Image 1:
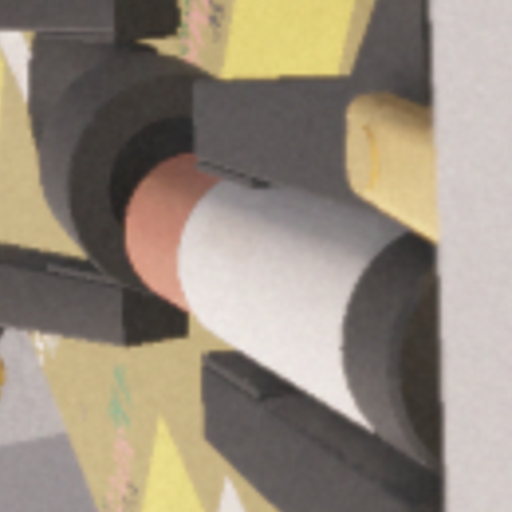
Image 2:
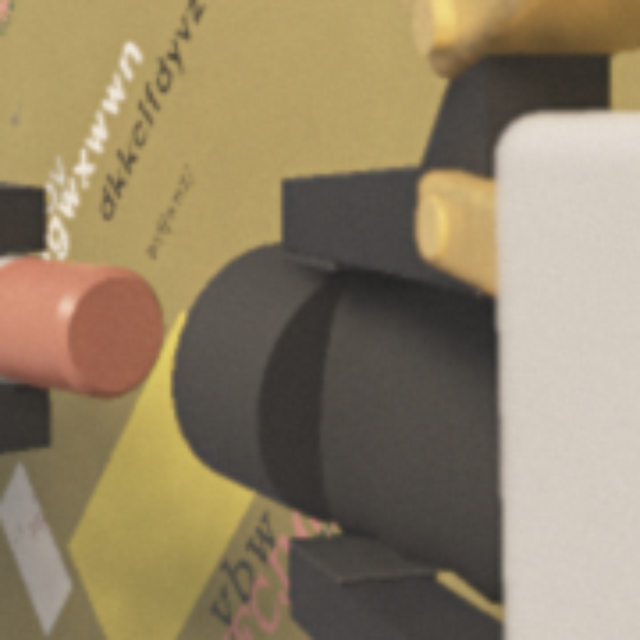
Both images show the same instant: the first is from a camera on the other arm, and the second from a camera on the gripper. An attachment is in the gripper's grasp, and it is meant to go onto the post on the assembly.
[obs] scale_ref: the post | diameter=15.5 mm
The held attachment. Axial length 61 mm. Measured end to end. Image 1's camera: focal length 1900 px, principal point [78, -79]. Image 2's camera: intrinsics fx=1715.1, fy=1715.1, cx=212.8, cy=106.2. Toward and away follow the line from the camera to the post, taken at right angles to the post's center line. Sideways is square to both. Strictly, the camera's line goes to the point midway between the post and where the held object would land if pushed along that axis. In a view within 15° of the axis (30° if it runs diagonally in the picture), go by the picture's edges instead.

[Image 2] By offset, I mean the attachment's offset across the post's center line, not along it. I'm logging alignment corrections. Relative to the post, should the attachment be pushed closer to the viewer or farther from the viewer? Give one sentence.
It should be pushed closer to the viewer.
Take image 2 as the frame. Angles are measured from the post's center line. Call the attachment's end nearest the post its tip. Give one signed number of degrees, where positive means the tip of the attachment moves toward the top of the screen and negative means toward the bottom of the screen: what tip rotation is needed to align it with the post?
-7
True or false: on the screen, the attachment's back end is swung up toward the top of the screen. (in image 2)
False
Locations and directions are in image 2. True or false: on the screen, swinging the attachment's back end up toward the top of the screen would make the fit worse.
False
